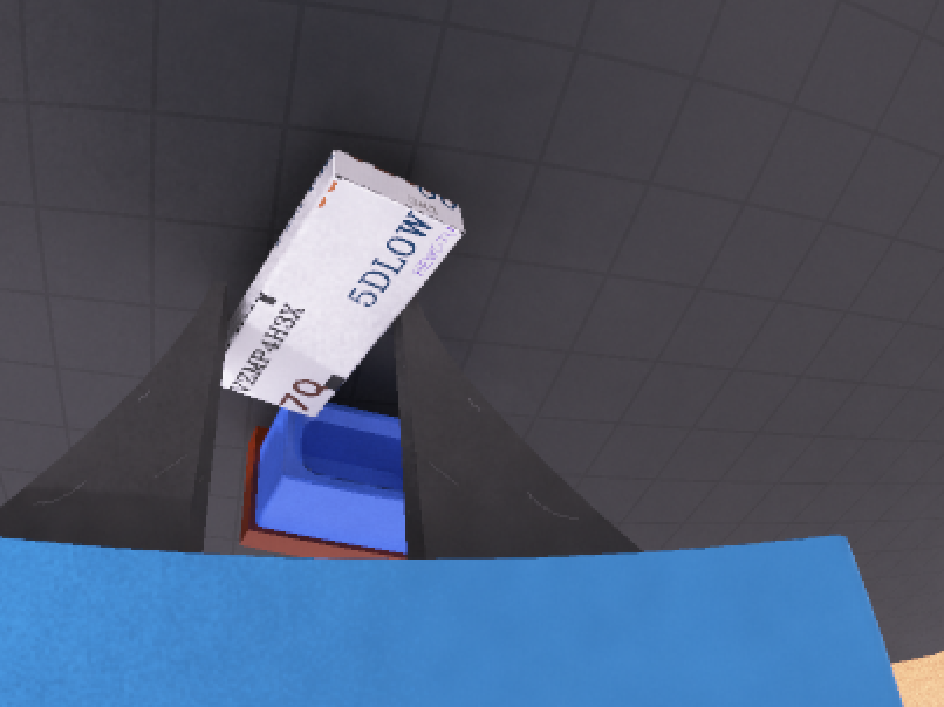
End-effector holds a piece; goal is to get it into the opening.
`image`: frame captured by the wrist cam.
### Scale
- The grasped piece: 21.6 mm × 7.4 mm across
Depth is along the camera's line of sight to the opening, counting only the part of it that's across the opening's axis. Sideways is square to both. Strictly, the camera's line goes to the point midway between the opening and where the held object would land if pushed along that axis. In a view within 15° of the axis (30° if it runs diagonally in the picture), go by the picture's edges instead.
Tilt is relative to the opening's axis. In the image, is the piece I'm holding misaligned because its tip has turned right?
No
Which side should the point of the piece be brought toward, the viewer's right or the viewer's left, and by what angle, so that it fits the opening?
The viewer's right, 7°
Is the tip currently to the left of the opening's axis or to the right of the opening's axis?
left
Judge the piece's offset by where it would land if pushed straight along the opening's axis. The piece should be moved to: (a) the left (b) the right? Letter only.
b
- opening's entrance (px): (372, 451)
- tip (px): (263, 385)
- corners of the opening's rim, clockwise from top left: (305, 410), (433, 439), (438, 490), (304, 463)
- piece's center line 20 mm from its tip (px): (313, 314)
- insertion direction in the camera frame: [-0.32, 0.68, 0.66]
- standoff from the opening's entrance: 4.4 mm
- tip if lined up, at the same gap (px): (381, 437)
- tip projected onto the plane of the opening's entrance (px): (256, 400)
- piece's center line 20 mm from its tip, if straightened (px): (298, 308)
